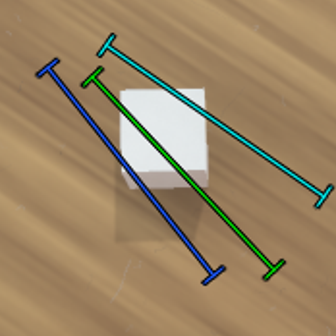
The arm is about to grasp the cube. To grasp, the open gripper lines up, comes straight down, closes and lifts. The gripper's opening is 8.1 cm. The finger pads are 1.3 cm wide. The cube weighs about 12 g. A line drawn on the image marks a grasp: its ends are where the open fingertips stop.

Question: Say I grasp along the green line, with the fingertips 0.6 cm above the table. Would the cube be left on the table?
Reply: No.
